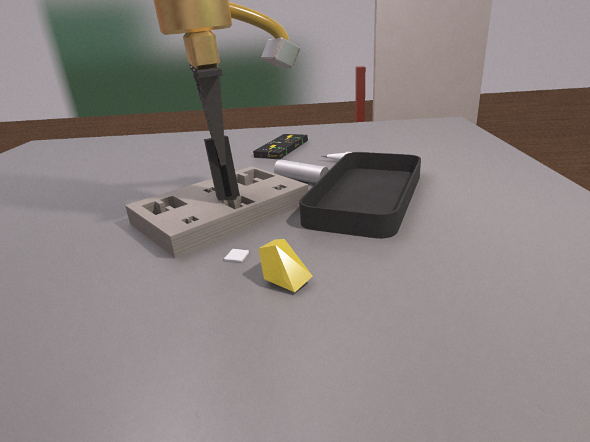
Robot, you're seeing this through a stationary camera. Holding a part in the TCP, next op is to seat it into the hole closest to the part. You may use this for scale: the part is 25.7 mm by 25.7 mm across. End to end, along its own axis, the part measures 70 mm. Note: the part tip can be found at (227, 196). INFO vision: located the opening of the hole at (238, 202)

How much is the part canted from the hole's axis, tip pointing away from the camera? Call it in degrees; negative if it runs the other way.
-9
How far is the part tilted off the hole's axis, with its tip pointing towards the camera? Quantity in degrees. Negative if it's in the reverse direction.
9
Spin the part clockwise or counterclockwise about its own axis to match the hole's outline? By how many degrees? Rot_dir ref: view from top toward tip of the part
Counterclockwise, 24 degrees
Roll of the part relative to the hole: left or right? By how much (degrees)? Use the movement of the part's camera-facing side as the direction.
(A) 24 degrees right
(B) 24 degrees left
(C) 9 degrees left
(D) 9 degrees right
B
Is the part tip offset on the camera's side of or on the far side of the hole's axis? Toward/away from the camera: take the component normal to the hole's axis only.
Far side
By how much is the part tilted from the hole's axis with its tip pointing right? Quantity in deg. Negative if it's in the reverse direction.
4
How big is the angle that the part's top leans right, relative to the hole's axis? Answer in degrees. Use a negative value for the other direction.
-4
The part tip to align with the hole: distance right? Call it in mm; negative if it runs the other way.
11.1
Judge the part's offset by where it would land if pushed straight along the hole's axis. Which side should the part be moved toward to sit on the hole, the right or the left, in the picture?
right
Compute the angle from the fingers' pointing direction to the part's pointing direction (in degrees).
10 degrees
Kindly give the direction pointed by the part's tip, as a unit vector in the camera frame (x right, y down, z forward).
[0.15, 0.94, 0.30]
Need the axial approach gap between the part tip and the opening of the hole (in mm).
2.7 mm
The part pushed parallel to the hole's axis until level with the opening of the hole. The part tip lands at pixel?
(228, 198)
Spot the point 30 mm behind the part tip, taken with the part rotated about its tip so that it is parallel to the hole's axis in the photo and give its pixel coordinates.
(224, 172)
